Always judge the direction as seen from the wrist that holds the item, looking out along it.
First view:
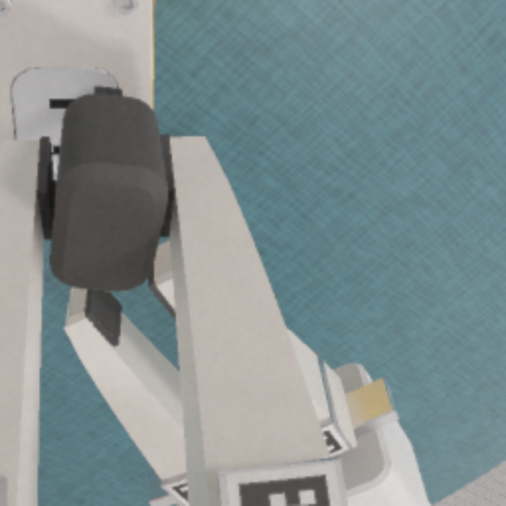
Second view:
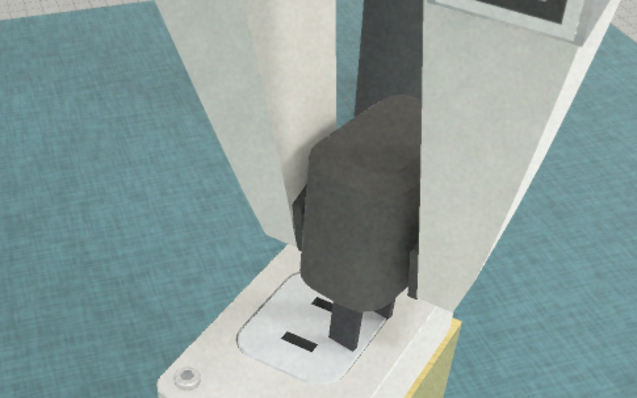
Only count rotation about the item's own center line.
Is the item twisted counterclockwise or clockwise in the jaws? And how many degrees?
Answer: 8° clockwise
